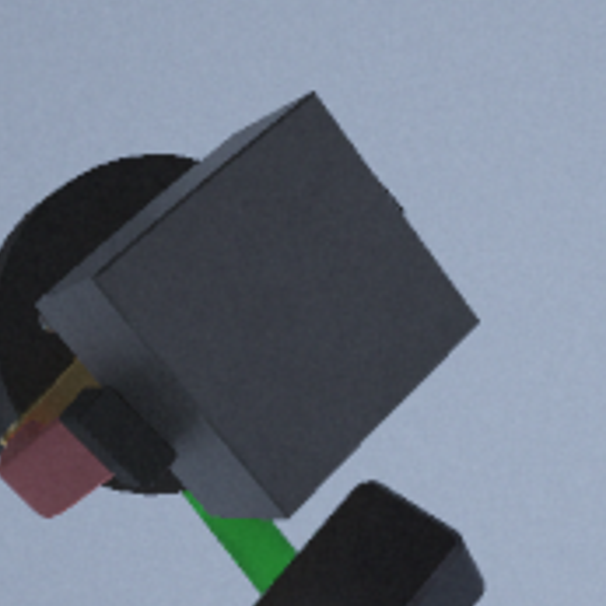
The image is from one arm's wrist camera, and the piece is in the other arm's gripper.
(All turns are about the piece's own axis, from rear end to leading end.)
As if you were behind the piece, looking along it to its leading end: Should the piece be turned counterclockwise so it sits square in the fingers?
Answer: no
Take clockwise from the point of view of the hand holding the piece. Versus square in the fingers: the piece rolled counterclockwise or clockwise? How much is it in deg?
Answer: counterclockwise, 5 degrees
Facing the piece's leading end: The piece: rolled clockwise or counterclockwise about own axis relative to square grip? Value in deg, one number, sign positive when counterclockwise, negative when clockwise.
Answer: -5
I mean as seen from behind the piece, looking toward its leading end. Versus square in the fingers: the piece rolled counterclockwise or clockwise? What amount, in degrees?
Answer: counterclockwise, 5 degrees
